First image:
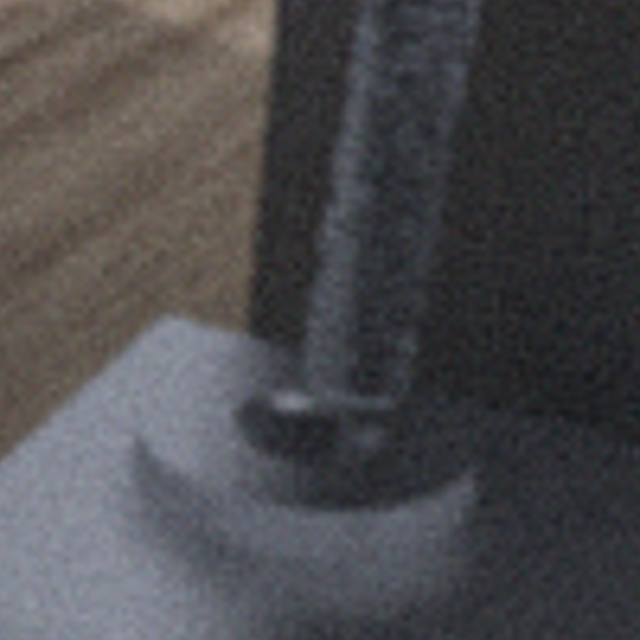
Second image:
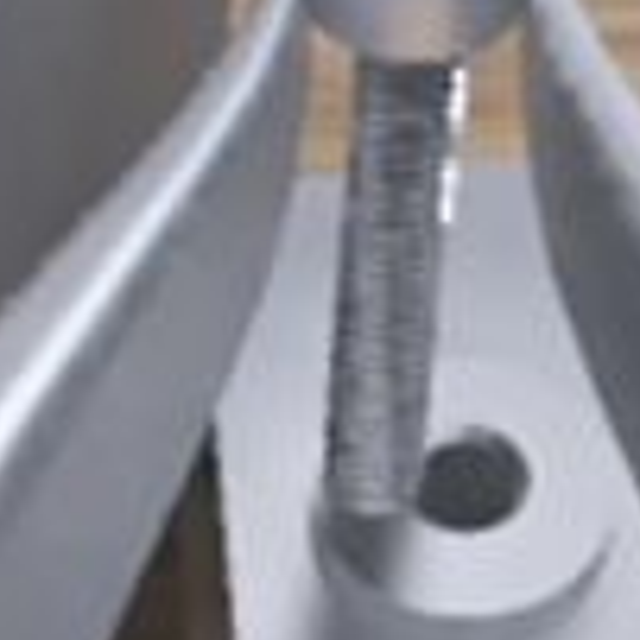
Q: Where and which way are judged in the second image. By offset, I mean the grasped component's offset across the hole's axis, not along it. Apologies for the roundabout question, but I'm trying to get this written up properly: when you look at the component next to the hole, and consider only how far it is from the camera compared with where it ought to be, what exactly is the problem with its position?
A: It's too close to the camera
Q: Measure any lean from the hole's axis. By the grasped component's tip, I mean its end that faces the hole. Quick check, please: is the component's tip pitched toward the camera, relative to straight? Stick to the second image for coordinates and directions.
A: Yes
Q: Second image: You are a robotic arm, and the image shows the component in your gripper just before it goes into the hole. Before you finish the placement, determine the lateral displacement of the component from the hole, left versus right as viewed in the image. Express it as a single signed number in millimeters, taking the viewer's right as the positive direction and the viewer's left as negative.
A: -7 mm
